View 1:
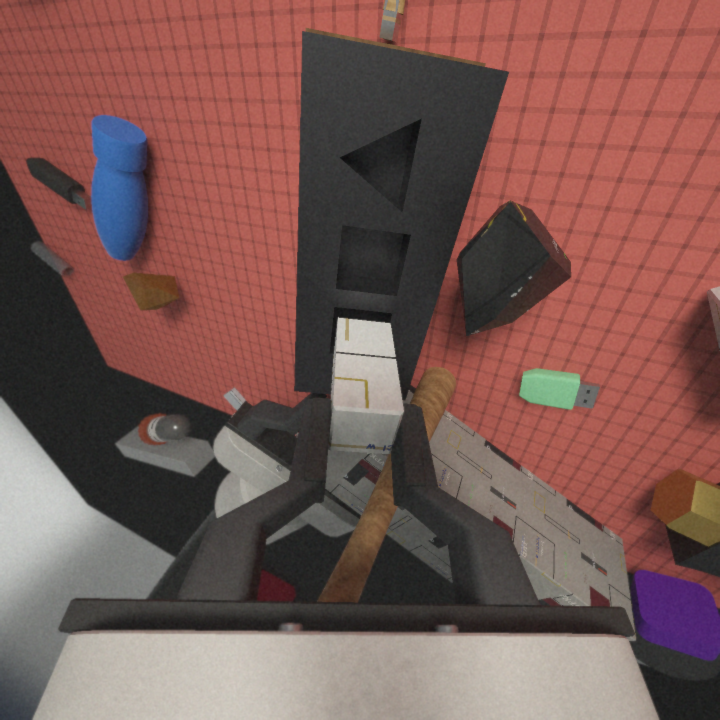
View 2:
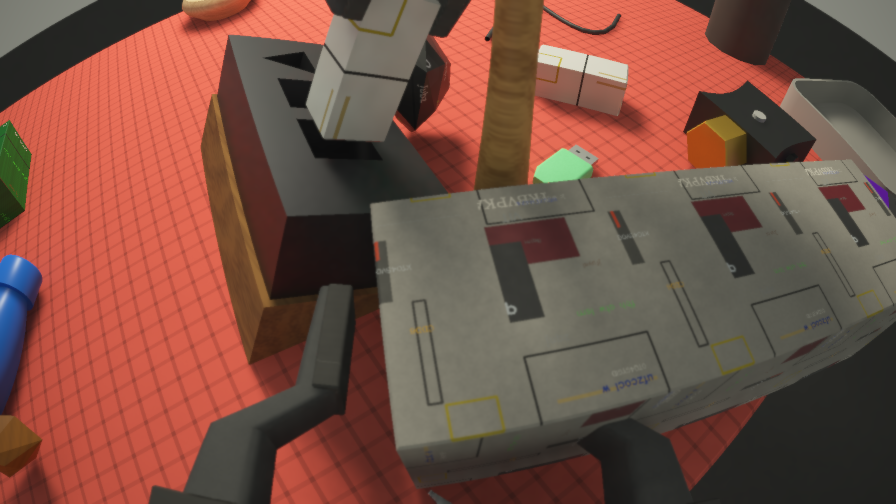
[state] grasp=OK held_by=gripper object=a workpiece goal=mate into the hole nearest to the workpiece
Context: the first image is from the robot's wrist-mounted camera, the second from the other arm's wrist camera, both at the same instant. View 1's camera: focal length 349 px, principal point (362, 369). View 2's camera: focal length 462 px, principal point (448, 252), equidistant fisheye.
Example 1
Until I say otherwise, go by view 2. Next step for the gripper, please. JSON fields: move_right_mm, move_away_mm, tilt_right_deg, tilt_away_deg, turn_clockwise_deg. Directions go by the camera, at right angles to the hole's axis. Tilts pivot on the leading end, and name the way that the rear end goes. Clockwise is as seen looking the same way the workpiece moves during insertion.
{"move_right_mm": -0.1, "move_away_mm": -0.6, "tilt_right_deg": 0, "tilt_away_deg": 0, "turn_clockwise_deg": 0}
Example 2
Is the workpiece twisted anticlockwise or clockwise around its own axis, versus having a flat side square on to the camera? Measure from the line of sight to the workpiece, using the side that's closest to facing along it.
anticlockwise
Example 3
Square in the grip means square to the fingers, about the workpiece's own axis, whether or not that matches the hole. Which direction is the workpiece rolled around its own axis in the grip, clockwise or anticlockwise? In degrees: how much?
1 deg clockwise
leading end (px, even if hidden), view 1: (360, 340)
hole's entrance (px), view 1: (359, 334)
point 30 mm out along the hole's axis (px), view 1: (360, 376)
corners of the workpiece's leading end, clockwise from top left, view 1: (340, 318), (387, 323), (379, 360), (335, 356)
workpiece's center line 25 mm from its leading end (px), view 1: (361, 377)
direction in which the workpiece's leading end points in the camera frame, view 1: [-0.02, -0.65, 0.76]
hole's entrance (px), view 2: (338, 138)
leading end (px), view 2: (343, 124)
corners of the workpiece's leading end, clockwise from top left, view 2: (308, 108), (359, 112), (379, 142), (324, 139)
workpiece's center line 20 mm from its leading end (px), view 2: (360, 74)
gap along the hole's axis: 6 mm
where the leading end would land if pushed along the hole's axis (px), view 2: (339, 138)
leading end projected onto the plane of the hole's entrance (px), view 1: (360, 333)
